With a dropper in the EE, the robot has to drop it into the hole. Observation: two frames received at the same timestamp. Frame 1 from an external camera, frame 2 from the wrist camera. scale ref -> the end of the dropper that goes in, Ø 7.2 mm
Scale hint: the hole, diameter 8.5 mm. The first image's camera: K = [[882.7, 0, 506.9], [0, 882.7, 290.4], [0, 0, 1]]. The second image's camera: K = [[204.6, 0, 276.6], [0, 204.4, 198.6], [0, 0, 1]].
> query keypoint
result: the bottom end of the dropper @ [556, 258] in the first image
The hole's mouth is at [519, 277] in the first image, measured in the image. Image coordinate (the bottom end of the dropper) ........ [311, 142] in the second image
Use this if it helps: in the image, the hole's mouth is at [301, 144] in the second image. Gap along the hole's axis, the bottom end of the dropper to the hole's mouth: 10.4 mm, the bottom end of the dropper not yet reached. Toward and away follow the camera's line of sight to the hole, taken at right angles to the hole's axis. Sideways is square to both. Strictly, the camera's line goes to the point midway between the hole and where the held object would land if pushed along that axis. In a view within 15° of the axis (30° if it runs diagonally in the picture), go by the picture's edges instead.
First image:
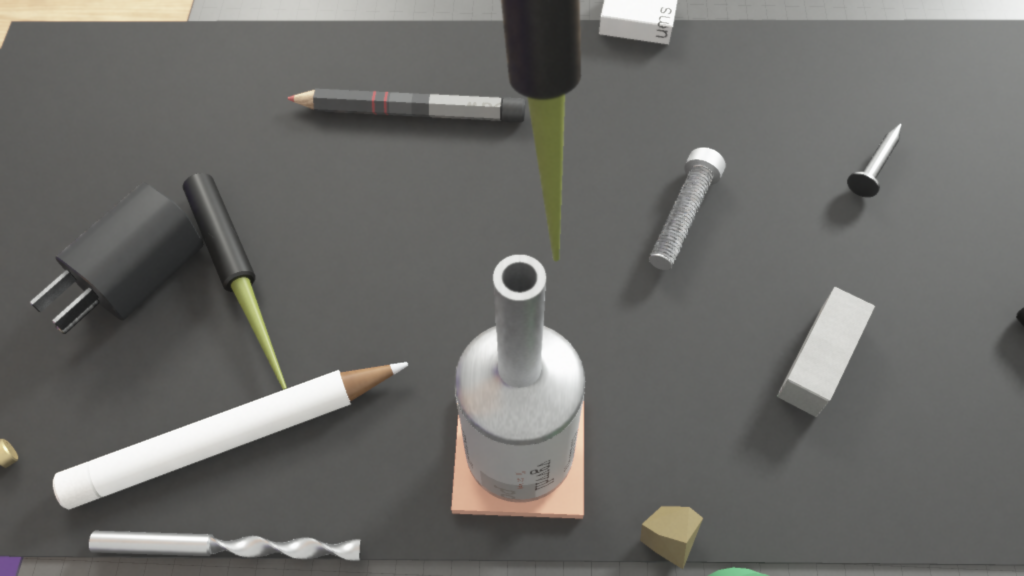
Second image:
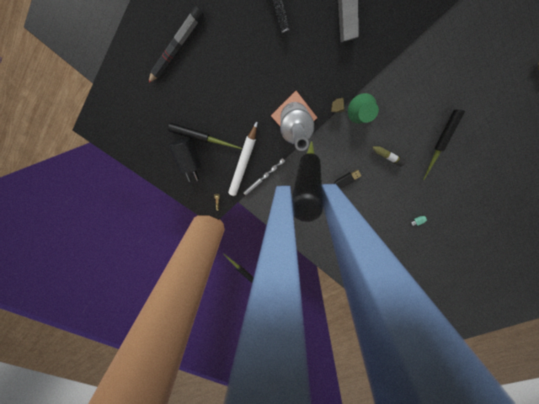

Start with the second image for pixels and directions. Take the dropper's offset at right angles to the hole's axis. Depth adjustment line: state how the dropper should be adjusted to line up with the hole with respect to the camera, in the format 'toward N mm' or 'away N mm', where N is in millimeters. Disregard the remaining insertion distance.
away 2 mm
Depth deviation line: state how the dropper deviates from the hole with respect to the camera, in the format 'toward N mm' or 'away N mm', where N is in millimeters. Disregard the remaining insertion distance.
toward 2 mm
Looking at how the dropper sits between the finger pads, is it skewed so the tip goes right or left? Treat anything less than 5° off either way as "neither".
right
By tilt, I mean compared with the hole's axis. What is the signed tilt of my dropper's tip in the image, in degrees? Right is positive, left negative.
7°
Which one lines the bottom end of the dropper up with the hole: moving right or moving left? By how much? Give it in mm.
8 mm left
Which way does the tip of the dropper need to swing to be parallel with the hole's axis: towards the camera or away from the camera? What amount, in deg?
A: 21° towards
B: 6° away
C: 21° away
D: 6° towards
D
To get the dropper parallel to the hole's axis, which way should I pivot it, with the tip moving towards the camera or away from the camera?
towards
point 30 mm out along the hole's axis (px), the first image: [519, 203]
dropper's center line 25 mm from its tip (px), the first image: [551, 179]
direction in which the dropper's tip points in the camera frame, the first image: [0.08, 0.61, 0.79]
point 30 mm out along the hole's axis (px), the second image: [305, 156]
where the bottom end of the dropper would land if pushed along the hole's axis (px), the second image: [310, 138]
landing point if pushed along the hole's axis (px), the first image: [554, 282]
